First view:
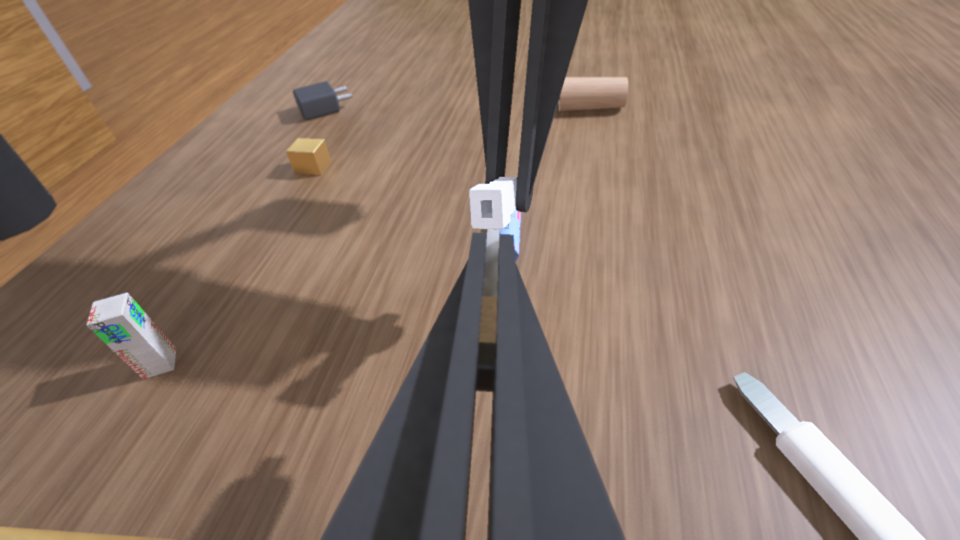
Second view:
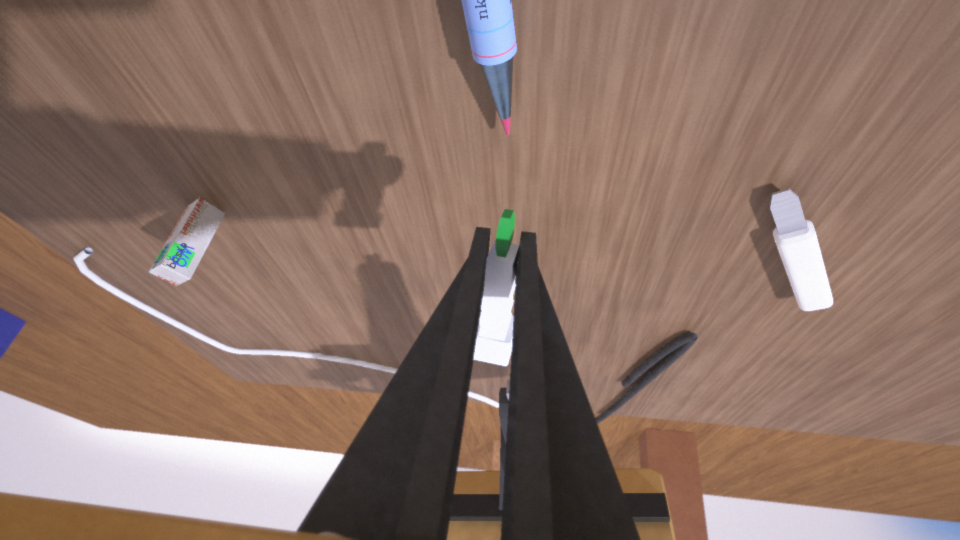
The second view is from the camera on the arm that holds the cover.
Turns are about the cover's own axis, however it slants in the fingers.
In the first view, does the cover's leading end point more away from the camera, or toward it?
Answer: Toward
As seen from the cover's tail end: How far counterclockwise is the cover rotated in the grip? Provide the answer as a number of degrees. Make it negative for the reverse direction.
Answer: -8
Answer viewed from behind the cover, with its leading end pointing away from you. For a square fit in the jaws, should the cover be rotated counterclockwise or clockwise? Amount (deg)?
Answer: 8° counterclockwise
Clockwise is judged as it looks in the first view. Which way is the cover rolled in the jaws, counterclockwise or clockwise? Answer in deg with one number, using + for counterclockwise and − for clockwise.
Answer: 8
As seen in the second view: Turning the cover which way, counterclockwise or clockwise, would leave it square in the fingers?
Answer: Counterclockwise
